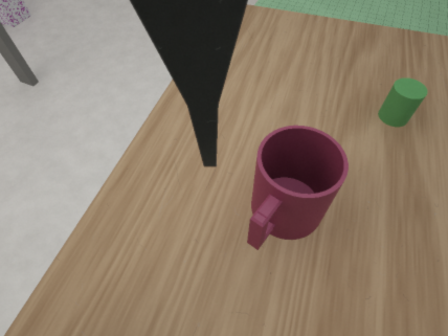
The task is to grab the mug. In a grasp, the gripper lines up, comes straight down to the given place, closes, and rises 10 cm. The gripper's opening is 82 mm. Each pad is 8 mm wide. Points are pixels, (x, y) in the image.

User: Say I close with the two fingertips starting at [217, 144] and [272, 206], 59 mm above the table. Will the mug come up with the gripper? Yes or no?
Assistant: No
